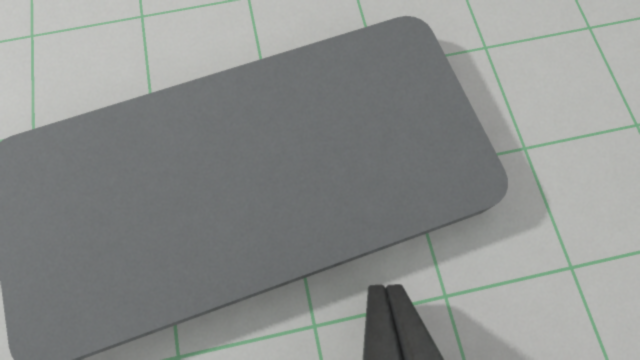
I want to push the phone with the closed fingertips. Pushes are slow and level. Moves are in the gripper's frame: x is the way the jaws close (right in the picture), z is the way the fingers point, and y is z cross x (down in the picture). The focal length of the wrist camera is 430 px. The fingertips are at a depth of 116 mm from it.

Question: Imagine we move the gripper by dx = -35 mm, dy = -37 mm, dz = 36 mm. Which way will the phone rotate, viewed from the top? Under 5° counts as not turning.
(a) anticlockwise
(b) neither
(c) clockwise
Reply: a

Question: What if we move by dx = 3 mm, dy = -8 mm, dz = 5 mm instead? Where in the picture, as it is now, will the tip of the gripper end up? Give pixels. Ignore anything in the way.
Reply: (392, 267)
